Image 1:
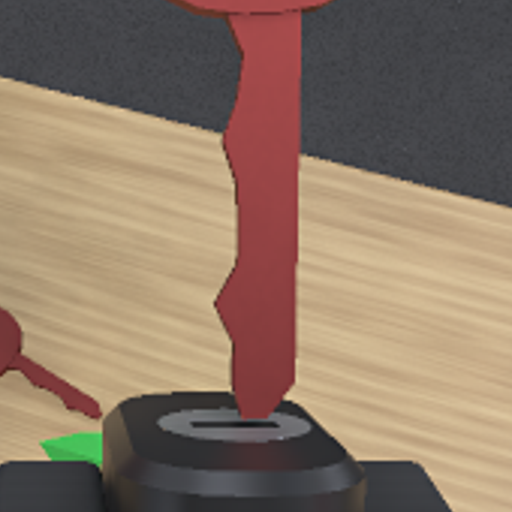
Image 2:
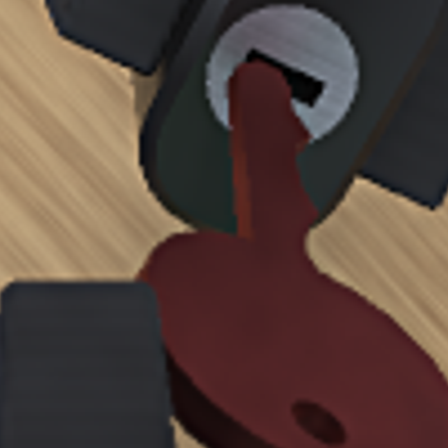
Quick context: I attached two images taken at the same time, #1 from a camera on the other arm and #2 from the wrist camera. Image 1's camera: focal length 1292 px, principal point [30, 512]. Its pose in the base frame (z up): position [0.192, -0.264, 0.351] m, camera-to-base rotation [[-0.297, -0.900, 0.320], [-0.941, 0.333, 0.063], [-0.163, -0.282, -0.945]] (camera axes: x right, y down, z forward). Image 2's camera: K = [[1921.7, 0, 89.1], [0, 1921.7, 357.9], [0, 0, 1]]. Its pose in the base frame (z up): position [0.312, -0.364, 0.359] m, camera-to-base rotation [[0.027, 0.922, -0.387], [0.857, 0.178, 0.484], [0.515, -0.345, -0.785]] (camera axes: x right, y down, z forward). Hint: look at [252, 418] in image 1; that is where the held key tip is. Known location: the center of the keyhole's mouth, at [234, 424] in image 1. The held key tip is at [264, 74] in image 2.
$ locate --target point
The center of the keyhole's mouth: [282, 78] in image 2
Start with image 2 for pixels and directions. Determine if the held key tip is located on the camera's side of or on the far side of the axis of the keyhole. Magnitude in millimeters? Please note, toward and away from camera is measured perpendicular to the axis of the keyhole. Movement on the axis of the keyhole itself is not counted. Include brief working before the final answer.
Image 2: tip at [264, 74], keyhole at [282, 78]
Image 1: tip at [252, 418], keyhole at [234, 424]
Let g be the gap along the axis, d the offset away from image 2's camera, and s the offset to the right in image 2
s ≈ -1.3 mm
In image 2 it looks -0.7 mm out along the axis: 0.35 g + 0.94 d + 0.01 s = -0.7
In image 1 it looks 0.6 mm out along the axis: 0.98 g + 0.13 d - 0.16 s = 0.6
Solving: g = 0.5 mm, d = -0.9 mm
Final answer: 0.9 mm to the camera's side
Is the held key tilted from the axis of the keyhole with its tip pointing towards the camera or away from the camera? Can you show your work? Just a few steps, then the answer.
Tip at [264, 74]
50 mm back along its center line: [306, 427]
If it were straight, that would be at [336, 355]
The difference has a component of 64.7 px away from the camera
At about 14.07 px/mm, that's 64.7 / 14.07 = 4.6 mm
Its rear end leans asin(4.6 / 50) = 5° that way, so its tip points towards the camera
Final answer: Towards
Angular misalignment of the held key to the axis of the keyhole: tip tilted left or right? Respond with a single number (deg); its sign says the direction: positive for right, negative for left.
3
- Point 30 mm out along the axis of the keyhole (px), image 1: [250, 44]
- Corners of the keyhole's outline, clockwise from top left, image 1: [188, 421], [274, 421], [280, 427], [192, 427]
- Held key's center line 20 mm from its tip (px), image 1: [255, 172]
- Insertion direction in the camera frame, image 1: [0.00, 0.96, 0.28]
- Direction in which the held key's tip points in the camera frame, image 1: [0.02, 0.99, 0.17]
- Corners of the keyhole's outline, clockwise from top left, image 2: [251, 47], [327, 83], [312, 108], [237, 72]
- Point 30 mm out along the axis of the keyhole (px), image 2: [322, 224]
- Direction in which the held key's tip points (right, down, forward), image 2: [0.02, -0.56, 0.83]
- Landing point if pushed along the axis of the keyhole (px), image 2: [264, 72]
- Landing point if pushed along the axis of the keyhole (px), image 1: [252, 423]
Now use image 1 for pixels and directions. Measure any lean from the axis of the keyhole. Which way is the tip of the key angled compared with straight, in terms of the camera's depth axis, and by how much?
Toward the camera, 6°
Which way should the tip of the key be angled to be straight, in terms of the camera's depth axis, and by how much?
Away from the camera, 6°
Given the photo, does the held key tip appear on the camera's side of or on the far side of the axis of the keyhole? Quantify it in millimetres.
0.5 mm to the far side
